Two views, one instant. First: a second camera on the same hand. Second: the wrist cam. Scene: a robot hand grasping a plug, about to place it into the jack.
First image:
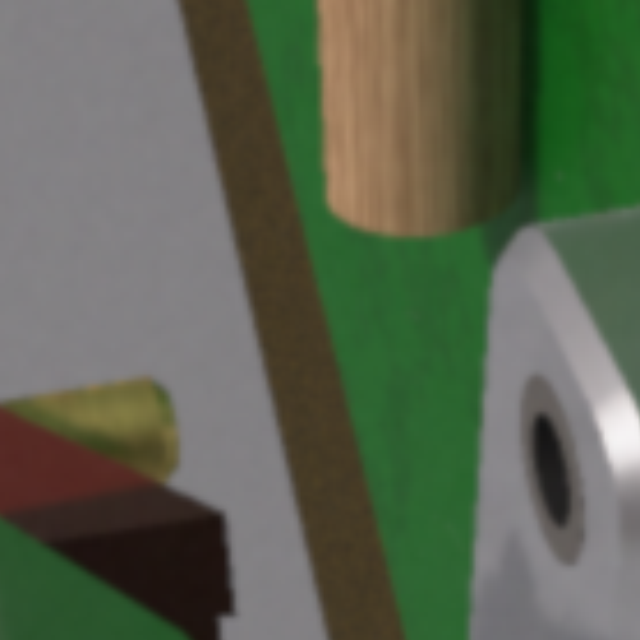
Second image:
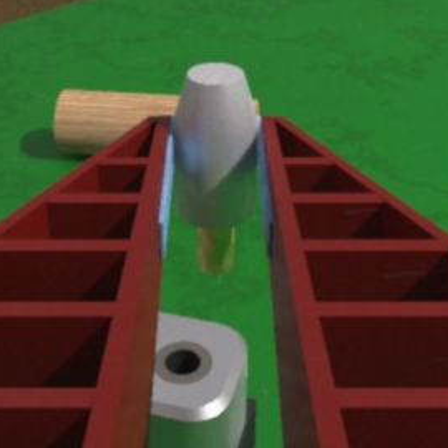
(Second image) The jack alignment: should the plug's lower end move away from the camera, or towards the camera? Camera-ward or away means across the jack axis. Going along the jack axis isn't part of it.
Towards
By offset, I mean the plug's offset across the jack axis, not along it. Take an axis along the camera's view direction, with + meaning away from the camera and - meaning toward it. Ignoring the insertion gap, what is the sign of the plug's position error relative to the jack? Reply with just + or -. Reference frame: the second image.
+
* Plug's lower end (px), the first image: (173, 427)
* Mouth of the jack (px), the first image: (551, 469)
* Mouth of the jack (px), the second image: (182, 362)
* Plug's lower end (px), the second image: (215, 266)
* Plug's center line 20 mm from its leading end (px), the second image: (215, 154)
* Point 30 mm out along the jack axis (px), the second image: (179, 207)
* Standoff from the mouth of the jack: 18.6 mm
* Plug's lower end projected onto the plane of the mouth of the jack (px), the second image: (215, 358)
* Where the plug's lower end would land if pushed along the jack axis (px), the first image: (542, 366)
